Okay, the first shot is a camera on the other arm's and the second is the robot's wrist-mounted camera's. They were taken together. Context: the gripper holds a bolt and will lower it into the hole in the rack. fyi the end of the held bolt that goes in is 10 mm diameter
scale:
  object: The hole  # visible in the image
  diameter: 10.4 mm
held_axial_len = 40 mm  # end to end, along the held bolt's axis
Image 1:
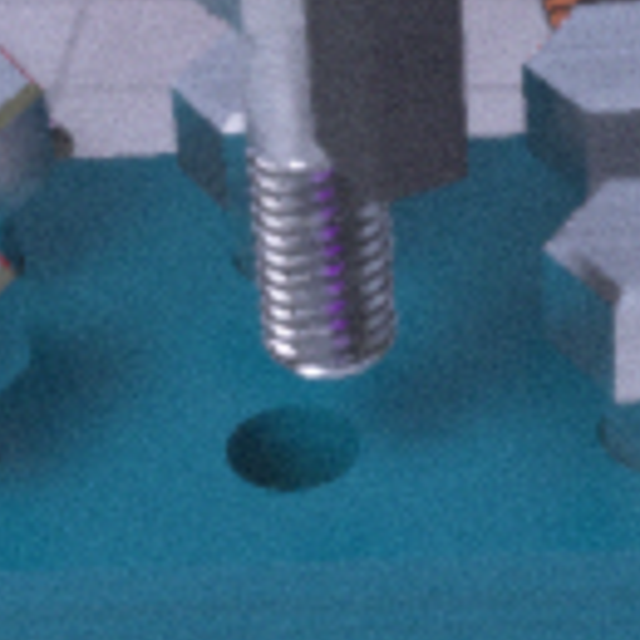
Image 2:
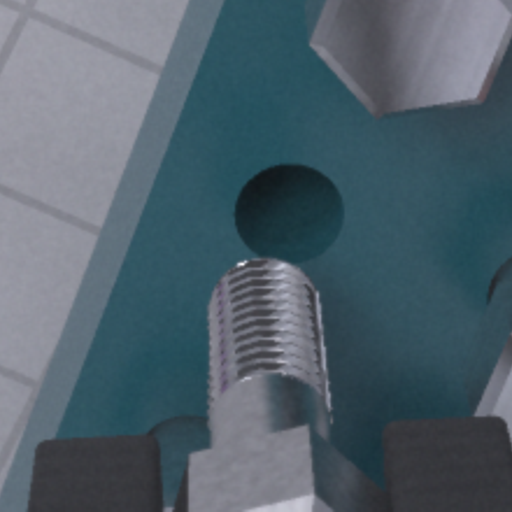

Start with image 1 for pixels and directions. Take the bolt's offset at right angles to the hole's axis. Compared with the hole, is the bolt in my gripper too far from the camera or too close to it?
It's too close to the camera.
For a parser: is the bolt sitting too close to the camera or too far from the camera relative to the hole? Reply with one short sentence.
It is too close to the camera.
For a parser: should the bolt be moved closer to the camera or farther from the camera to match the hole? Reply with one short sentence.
It should be moved farther from the camera.
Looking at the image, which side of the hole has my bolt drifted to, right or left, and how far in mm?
Right, 3 mm
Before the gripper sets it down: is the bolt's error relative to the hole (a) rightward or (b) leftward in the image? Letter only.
a
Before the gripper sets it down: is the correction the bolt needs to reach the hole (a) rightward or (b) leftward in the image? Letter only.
b
